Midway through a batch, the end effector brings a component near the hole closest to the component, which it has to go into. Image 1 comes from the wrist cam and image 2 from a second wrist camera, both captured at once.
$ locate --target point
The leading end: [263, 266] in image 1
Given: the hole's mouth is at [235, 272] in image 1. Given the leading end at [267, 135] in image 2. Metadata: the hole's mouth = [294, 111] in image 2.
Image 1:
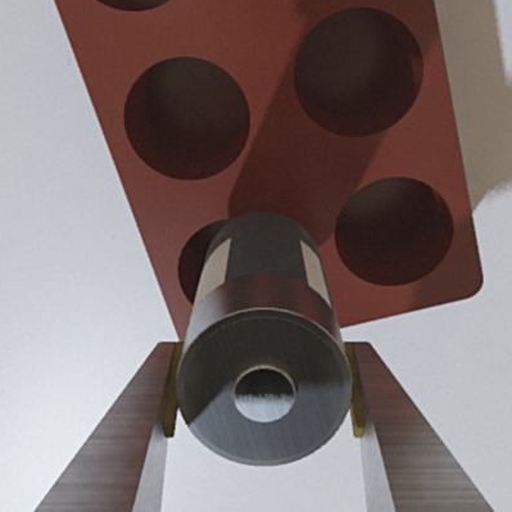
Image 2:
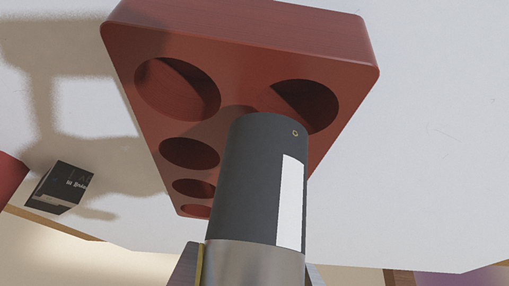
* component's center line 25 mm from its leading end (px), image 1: [263, 305]
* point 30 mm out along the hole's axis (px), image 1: [230, 327]
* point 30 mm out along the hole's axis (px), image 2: [295, 174]
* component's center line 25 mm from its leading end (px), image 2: [260, 193]
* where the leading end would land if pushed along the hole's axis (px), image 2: [269, 115]
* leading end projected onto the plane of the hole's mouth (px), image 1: [263, 250]
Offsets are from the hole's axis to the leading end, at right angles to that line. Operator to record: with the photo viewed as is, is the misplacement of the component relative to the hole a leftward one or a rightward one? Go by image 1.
Rightward
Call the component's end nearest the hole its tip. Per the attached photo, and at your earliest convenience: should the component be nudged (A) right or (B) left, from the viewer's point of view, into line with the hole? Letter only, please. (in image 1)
B
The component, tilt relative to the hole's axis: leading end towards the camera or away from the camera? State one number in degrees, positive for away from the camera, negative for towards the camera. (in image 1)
5.5
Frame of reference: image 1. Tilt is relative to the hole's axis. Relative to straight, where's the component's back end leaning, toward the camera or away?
It's leaning toward the camera.
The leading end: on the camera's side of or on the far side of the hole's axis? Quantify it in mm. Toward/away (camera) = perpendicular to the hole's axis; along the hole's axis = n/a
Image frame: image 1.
camera's side, 8.0 mm
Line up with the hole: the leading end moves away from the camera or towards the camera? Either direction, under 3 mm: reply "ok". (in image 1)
away
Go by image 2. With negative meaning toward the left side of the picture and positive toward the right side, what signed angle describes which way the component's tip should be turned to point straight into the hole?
-2.6°
